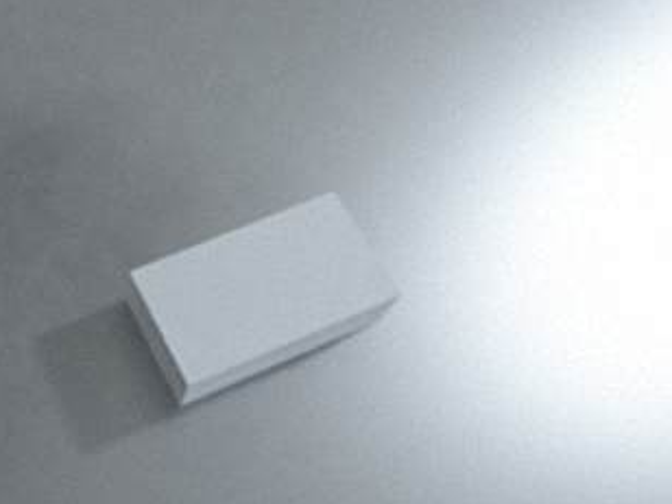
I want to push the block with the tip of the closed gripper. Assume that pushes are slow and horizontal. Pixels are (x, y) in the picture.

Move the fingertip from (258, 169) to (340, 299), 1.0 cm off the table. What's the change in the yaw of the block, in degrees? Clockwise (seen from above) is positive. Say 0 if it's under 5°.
41
